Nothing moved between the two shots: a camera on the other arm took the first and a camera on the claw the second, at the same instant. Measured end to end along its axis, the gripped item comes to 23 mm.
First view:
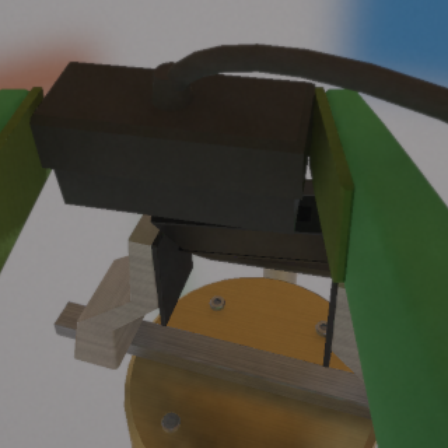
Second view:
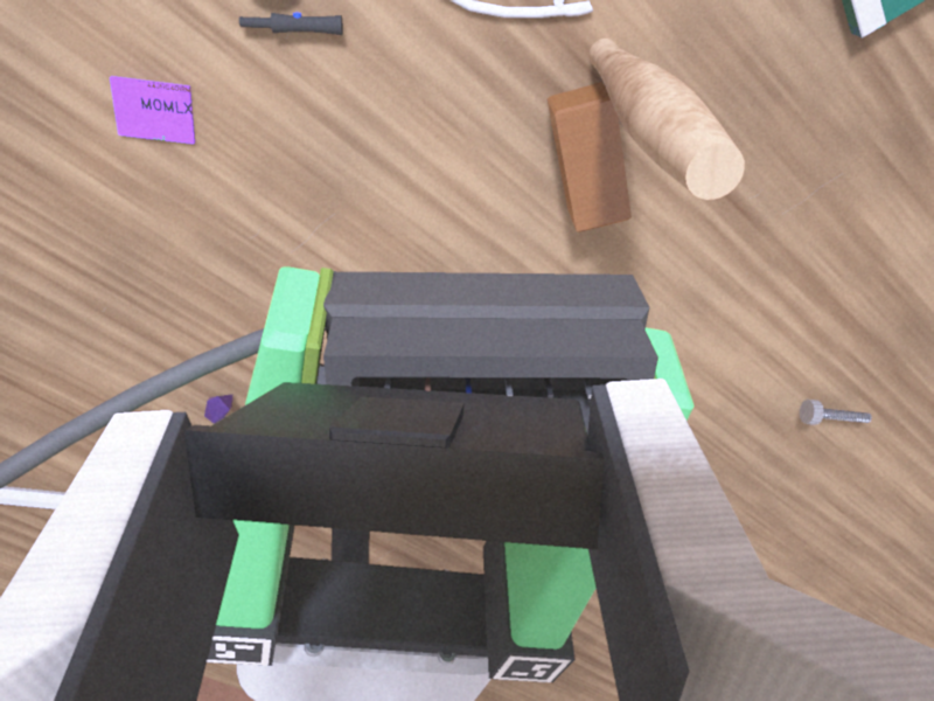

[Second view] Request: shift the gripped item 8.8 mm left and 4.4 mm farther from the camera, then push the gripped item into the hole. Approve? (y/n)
No. That move goes the wrong way. Tilt the gripped item's rear end 7 deg right and 23 deg farther from the camera, pivoting on its leading end. Shift the gripped item 8.8 mm right and 4.4 mm farther from the camera. Then guide it straight in.
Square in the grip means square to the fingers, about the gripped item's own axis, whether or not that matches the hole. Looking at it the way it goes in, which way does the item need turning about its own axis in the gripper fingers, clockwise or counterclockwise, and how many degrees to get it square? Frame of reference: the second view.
6° counterclockwise
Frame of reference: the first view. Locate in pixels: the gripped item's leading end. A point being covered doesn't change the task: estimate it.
(235, 209)
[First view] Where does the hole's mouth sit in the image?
(185, 188)
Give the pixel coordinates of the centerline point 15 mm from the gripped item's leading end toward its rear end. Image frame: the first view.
(251, 230)
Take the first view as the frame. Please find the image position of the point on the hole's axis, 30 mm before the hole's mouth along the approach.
(198, 275)
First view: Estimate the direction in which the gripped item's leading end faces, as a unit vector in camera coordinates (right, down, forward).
[-0.26, -0.49, -0.83]
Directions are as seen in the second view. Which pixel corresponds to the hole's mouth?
(490, 402)
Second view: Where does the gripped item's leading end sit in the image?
(426, 421)
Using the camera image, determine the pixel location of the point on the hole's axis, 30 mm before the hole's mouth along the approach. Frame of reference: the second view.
(507, 572)
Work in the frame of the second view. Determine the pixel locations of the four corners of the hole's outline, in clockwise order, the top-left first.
(350, 376), (630, 377), (620, 427), (354, 426)
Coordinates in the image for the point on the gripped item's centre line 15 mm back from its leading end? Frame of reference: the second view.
(404, 460)
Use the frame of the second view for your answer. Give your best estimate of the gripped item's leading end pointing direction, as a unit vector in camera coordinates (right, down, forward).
[0.10, -0.18, 0.98]
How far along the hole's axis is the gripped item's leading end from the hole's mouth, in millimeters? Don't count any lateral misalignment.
9.3 mm
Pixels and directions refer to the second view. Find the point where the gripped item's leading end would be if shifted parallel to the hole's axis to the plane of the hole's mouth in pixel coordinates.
(427, 380)
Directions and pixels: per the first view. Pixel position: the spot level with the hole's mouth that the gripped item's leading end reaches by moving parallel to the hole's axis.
(232, 180)
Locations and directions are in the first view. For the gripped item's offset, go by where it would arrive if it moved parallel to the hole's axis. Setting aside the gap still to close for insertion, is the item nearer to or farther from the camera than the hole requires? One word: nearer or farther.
farther
